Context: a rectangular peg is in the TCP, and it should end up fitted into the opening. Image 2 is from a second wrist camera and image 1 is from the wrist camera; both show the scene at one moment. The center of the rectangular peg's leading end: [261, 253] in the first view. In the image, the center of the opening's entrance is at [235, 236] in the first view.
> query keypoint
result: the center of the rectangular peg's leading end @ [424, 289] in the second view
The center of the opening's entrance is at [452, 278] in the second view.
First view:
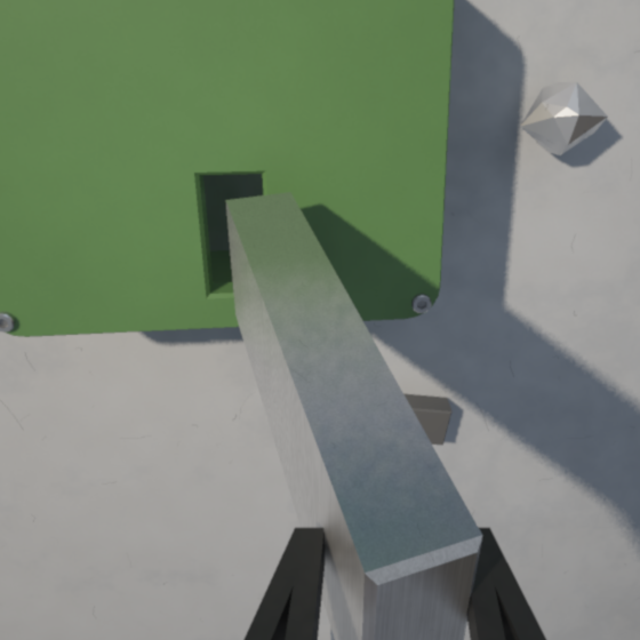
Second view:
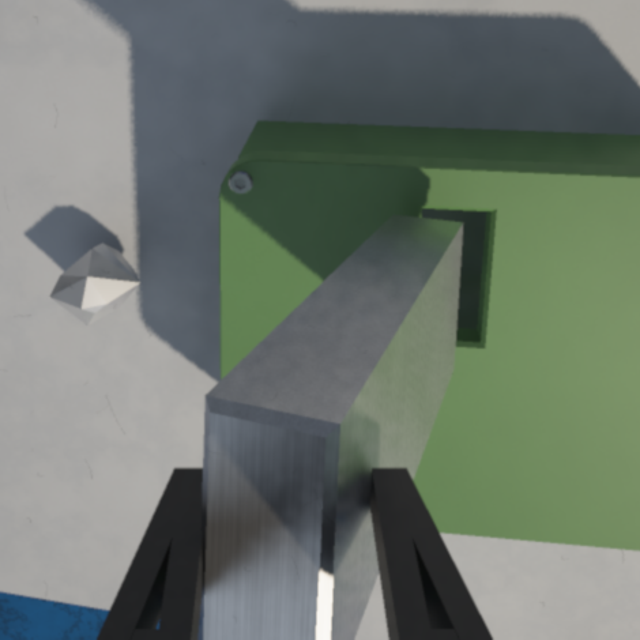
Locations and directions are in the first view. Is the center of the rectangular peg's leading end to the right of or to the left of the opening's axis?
right
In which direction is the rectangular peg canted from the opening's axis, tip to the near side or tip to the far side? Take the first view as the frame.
near side
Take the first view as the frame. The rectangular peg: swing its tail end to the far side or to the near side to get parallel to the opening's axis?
near side
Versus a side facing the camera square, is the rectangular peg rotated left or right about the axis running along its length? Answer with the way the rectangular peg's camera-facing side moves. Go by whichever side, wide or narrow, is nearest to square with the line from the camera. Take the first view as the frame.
right
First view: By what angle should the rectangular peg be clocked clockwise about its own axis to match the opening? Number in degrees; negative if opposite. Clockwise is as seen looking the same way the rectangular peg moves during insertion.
0
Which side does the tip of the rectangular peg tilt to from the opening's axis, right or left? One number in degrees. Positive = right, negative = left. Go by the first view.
-16
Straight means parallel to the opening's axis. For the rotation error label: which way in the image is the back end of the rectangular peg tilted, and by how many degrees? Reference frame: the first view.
Right, 16°
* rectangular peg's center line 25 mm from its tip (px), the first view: [284, 309]
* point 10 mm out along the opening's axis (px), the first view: [231, 252]
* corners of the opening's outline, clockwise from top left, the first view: [198, 176], [262, 174], [268, 292], [209, 295]
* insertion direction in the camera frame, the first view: [-0.11, -0.37, 0.92]
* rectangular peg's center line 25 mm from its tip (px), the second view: [402, 326]
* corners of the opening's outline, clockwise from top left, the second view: [422, 209], [492, 213], [481, 344], [414, 340]
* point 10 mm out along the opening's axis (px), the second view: [456, 298]
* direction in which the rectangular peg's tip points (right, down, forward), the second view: [0.35, -0.09, 0.93]
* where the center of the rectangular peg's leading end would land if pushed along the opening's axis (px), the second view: [421, 272]
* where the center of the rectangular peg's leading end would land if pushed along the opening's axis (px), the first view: [262, 239]
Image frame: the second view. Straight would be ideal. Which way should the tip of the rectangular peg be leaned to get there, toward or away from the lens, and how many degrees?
Toward the lens, 11°
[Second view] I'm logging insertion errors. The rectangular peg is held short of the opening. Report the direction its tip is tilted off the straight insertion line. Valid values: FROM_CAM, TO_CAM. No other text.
FROM_CAM
